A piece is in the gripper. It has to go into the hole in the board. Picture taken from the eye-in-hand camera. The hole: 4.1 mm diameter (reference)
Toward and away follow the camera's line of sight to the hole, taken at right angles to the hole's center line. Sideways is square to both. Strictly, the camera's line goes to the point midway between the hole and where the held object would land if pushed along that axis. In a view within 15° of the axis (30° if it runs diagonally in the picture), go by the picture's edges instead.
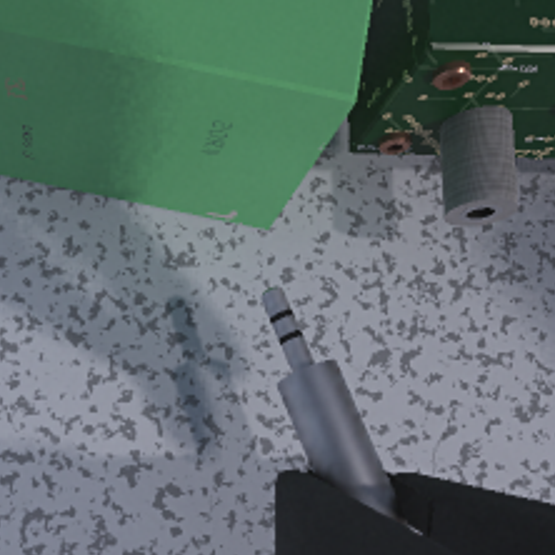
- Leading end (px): (270, 290)
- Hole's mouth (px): (480, 213)
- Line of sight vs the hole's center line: 68°
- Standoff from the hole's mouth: 14 mm
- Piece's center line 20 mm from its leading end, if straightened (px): (273, 419)
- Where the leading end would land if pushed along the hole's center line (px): (268, 205)
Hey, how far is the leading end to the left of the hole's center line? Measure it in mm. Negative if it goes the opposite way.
31
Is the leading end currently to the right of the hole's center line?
No
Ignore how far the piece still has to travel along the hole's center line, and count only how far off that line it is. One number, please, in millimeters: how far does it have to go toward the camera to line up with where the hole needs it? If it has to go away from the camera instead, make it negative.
-14 mm
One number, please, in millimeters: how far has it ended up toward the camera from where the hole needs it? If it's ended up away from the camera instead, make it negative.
+14 mm
